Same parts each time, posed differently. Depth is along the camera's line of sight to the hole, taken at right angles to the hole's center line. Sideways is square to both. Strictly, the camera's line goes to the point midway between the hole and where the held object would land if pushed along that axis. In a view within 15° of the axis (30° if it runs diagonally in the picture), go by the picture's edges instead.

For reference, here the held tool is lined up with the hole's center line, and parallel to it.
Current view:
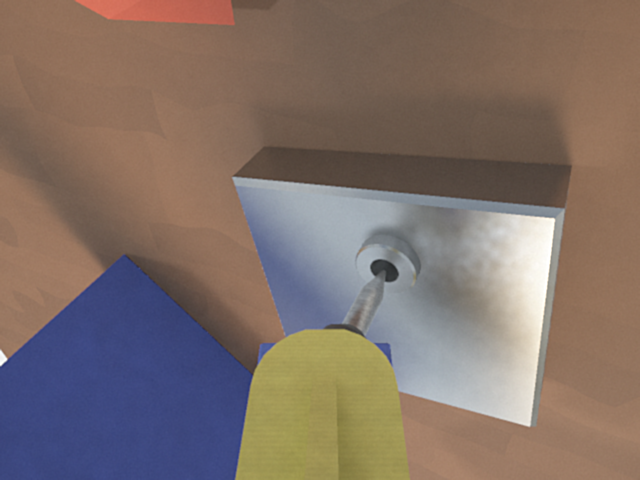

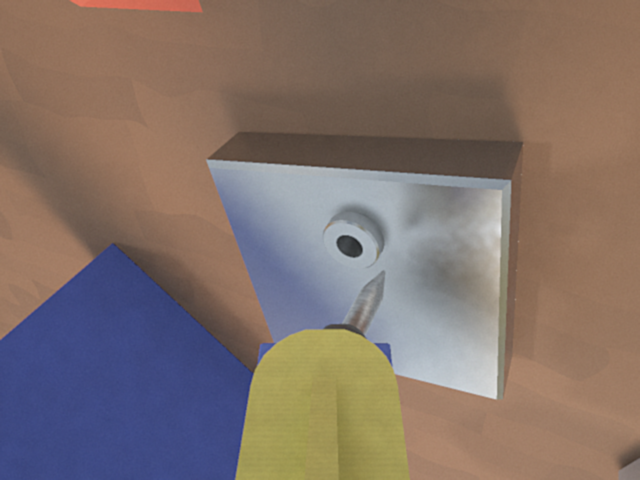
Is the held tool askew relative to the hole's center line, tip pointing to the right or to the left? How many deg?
0°
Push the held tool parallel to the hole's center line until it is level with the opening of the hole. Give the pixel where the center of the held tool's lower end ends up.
[389, 260]
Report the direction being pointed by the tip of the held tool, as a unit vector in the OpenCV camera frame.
[0.41, -0.61, 0.68]

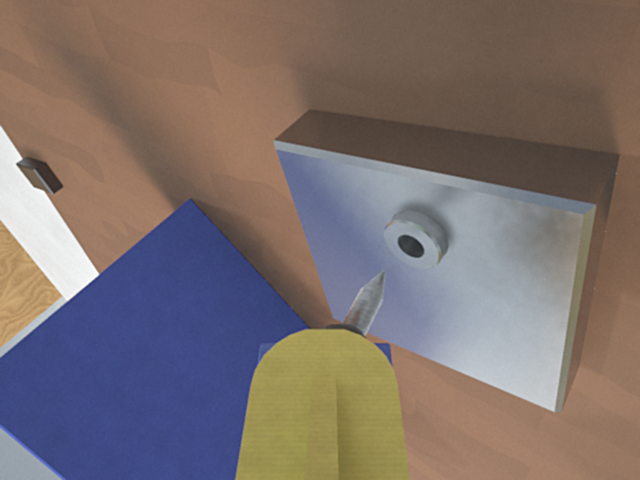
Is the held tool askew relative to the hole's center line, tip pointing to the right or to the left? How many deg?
Left, 7°
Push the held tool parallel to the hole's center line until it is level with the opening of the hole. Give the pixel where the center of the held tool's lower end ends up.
[399, 251]
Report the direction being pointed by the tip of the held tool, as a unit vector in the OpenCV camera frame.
[0.41, -0.61, 0.68]

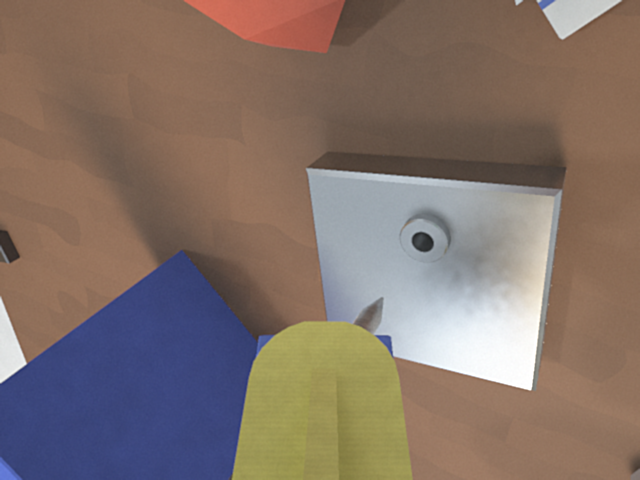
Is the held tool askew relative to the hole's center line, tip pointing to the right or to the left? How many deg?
Left, 1°
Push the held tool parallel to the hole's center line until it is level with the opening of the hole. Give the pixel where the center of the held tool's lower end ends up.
[425, 230]
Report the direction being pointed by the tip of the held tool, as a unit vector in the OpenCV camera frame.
[0.41, -0.45, 0.79]
